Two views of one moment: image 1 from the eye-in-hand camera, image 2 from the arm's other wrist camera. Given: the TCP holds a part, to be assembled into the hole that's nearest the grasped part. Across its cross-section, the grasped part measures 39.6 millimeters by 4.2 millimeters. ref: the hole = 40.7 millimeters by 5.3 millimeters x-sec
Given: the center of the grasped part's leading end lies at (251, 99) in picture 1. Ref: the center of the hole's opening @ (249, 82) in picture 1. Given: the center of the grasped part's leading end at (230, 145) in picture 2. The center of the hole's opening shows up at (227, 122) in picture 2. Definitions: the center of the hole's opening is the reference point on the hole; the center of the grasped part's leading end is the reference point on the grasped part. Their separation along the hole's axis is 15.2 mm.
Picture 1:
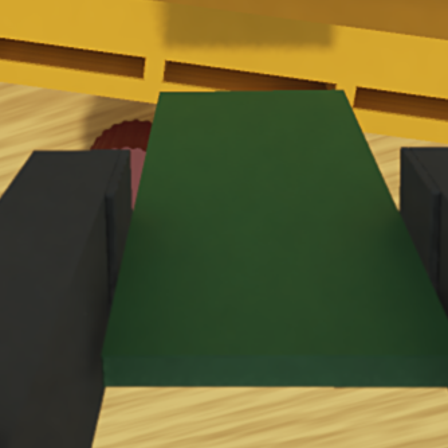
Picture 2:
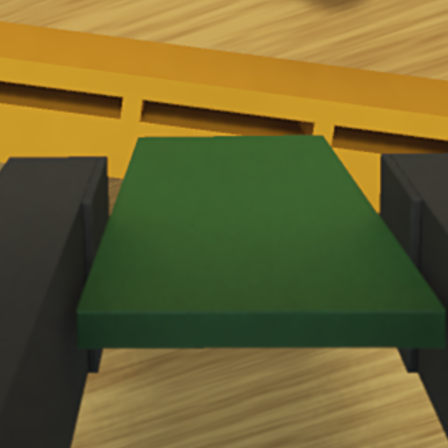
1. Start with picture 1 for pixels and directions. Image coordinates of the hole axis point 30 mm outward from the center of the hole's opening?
(252, 131)
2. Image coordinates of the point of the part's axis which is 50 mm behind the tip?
(264, 220)
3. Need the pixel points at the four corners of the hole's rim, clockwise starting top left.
(165, 60), (336, 84), (333, 105), (162, 81)
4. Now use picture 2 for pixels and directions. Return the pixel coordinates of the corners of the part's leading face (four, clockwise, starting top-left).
(138, 136), (322, 134), (323, 154), (138, 155)
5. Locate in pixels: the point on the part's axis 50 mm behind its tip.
(243, 226)
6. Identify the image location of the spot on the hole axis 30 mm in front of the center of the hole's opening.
(235, 159)
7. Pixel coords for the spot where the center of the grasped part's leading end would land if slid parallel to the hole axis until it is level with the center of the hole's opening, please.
(226, 128)
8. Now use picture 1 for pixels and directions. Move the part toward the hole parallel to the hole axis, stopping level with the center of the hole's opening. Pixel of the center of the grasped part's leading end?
(249, 77)
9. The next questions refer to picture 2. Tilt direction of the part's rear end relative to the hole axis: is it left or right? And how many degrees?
left, 1°
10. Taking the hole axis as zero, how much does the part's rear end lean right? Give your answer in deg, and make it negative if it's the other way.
-1
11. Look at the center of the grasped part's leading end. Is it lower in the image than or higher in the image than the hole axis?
lower
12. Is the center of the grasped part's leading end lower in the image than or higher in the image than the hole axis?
lower
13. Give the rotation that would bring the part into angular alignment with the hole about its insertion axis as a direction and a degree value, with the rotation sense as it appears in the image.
clockwise 9 deg
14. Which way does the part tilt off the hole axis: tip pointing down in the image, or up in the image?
down
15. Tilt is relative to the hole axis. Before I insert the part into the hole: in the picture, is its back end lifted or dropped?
Lifted
